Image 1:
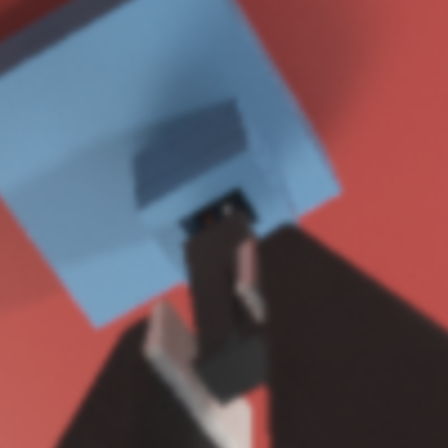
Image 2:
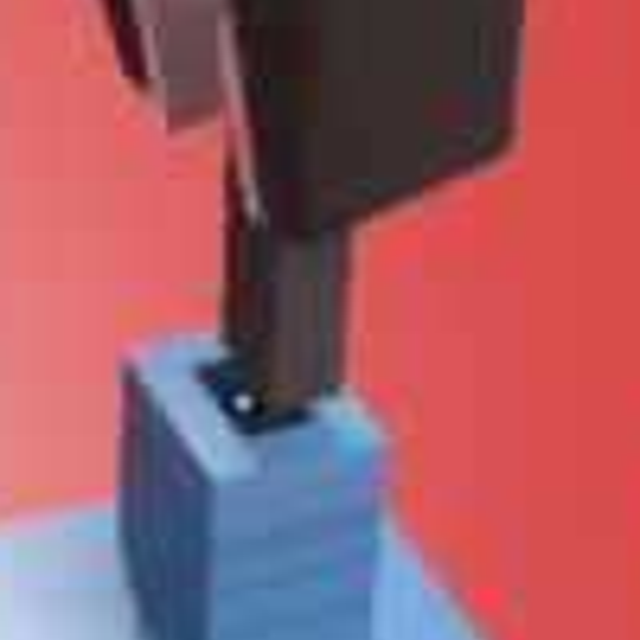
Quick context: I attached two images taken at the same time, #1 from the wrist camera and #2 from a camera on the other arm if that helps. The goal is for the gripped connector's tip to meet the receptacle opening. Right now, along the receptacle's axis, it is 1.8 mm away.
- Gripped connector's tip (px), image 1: (221, 240)
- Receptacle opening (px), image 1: (219, 220)
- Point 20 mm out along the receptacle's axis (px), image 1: (237, 303)
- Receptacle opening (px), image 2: (252, 394)
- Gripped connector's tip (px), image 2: (280, 372)
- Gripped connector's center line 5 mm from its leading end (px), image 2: (283, 308)
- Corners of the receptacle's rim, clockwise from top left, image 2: (189, 367), (264, 349), (317, 421), (241, 439)
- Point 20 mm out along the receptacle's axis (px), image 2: (265, 129)
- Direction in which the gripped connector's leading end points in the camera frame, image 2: [-0.05, 0.77, 0.64]
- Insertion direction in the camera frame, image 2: [-0.05, 0.77, 0.64]
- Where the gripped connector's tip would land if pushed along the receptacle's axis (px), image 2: (279, 395)
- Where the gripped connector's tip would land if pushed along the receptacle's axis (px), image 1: (220, 233)
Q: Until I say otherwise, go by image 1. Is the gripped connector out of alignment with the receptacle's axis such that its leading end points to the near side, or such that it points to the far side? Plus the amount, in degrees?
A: 0°
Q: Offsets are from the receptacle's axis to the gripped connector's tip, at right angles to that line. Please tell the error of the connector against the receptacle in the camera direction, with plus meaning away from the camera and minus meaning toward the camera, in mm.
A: +1.7 mm
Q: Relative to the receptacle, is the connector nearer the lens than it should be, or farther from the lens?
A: Farther
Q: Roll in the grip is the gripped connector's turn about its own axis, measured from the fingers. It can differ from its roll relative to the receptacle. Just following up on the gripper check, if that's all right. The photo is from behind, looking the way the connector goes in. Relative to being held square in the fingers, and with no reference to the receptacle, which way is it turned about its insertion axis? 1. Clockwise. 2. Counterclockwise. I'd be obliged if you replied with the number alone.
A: 1
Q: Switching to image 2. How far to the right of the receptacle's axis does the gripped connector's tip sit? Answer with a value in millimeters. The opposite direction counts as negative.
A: 1.7
